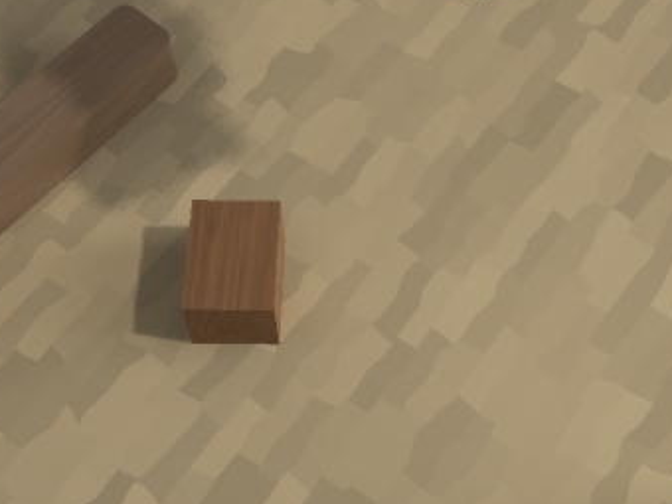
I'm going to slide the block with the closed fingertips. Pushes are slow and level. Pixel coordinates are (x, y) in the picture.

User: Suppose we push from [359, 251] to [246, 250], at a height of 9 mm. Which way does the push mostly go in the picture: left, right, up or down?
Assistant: left

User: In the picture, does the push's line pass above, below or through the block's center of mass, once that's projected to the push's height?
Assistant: Above it

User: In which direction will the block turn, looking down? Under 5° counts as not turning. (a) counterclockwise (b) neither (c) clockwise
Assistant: a
